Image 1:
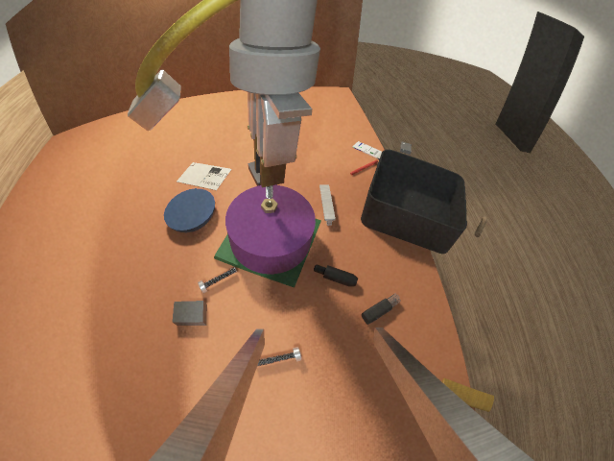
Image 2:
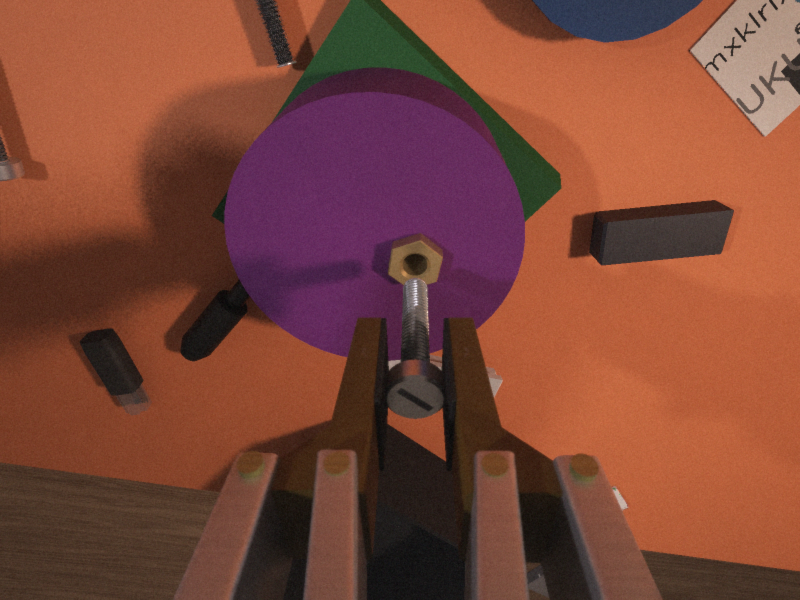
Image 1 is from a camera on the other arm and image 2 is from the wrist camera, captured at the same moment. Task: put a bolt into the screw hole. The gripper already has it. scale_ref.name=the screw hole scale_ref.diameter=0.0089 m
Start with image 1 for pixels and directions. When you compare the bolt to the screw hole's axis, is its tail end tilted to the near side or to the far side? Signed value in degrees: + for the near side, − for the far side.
0
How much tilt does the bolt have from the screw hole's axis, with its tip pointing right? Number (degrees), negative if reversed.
0
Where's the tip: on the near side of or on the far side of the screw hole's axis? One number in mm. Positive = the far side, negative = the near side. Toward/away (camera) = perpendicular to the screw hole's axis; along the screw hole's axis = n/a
0.0
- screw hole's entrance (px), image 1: (269, 204)
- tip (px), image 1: (269, 196)
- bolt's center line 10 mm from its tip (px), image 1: (269, 190)
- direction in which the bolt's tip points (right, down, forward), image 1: [-0.12, 0.57, 0.81]
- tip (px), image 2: (415, 287)
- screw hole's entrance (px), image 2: (415, 266)
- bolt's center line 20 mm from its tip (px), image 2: (415, 325)
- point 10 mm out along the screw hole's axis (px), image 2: (415, 282)
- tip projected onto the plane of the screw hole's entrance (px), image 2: (415, 266)
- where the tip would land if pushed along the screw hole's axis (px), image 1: (269, 204)
